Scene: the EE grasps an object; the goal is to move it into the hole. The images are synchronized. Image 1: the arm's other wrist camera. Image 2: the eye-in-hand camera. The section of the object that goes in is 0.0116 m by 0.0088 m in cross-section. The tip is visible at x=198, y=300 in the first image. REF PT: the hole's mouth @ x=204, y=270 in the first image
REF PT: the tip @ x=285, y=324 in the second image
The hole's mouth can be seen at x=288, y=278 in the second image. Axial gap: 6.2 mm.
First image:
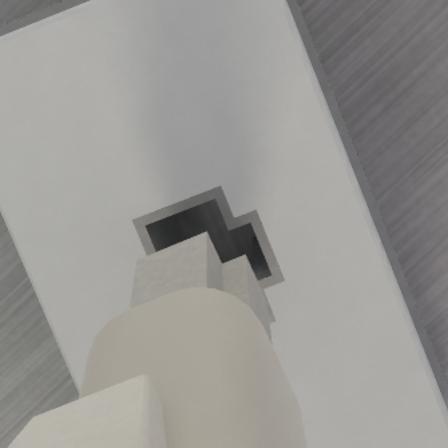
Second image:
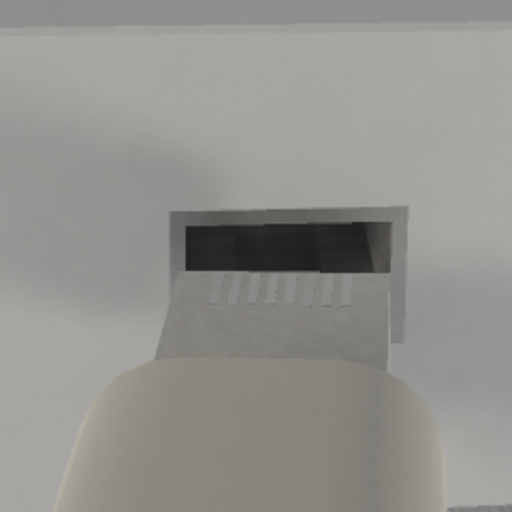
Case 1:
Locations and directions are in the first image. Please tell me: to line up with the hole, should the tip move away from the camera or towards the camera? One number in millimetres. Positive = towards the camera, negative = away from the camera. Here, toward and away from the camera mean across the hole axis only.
1
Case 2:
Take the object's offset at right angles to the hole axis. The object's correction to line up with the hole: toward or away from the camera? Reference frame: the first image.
Toward
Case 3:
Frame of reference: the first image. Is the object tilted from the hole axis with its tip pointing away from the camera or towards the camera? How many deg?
7° towards
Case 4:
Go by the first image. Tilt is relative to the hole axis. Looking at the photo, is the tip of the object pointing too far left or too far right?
It's pointing too far left.
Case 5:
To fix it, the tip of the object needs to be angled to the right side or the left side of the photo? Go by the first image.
It needs to be angled to the right side.
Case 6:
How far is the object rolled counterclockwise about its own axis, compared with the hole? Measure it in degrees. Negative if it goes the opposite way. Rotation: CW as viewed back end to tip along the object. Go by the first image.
1
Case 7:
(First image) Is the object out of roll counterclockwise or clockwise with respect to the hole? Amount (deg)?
1° counterclockwise
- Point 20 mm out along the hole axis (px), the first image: x=189, y=355
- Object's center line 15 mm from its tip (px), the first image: x=196, y=394
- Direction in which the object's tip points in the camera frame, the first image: [-0.03, -0.24, 0.97]
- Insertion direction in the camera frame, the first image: [0.02, -0.12, 0.99]
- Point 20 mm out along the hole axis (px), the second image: x=315, y=474
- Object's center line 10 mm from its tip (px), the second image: x=270, y=423
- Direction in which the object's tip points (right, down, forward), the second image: [0.03, -0.25, 0.97]
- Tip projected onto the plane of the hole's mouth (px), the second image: x=278, y=272
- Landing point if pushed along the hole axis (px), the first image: x=202, y=277
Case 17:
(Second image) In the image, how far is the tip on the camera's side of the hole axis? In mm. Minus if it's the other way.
0
